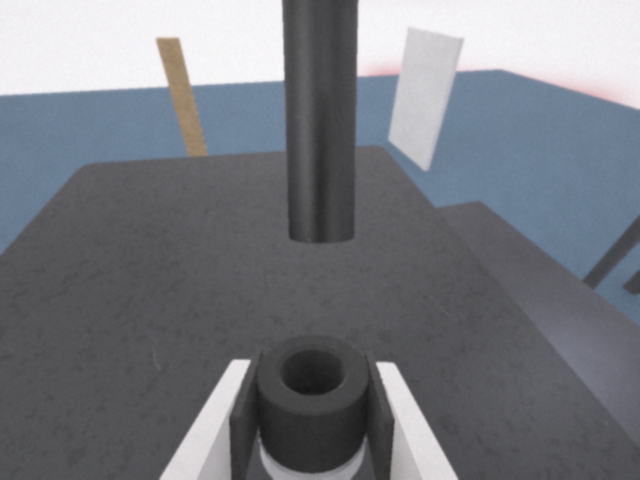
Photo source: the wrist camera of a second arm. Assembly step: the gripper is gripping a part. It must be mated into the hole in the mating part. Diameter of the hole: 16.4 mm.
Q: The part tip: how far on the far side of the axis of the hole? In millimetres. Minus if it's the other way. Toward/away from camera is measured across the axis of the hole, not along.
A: -3.6

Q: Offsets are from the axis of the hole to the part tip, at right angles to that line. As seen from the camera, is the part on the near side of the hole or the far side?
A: near

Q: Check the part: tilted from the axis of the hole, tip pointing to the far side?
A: no

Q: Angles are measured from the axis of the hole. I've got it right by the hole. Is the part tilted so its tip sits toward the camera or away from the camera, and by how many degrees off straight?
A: Tip toward the camera, 3°

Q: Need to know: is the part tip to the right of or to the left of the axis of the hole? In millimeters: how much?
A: right, 1.7 mm

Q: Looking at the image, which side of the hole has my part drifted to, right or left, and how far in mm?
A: Right, 1.7 mm

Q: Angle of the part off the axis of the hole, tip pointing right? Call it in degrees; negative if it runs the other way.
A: 1

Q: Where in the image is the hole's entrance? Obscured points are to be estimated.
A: [312, 366]

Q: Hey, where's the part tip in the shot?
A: [321, 236]

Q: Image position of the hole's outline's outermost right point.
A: [345, 366]

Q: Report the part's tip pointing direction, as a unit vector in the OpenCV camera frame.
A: [0.01, 0.97, 0.22]

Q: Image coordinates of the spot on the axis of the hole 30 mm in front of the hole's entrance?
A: [313, 253]

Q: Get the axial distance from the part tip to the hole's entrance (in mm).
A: 35.1 mm

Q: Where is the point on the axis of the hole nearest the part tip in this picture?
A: [313, 231]

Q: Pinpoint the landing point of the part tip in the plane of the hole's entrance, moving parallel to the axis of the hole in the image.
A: [319, 377]
